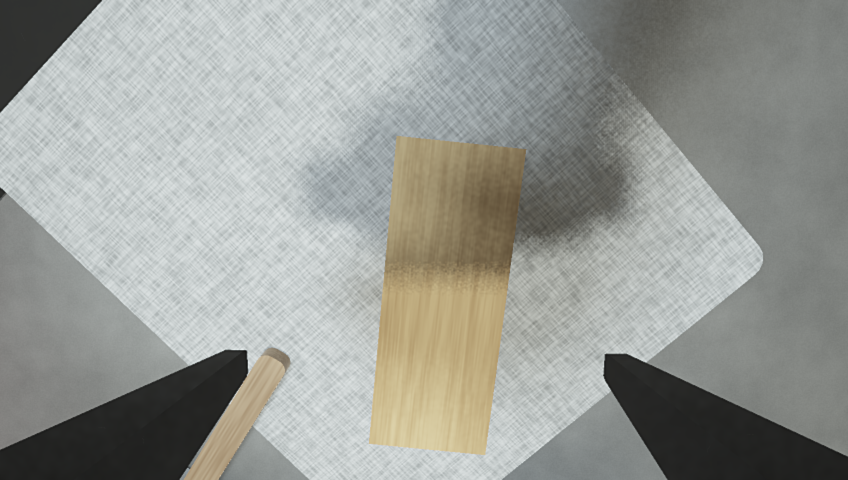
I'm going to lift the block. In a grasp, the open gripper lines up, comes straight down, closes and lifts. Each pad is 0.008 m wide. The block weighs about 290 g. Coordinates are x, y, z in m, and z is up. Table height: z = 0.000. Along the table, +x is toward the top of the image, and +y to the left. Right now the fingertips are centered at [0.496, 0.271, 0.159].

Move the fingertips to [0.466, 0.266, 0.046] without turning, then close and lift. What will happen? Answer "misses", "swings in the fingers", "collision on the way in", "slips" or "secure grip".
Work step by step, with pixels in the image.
Open fingertips: [341, 326] and [531, 328]
Their height above the table: 0.046 m
Way in: clear.
The fingers overlap it by 0.003 m from their tips.
Width at the pads: 0.062 m
Once gripped, the pads press on it about 5° from head-on.
Weight: about 290 g
Center of mass: [441, 291], 0.014 m horizontally from the middle of where it's gripped
The pads can hold that.
Answer: secure grip
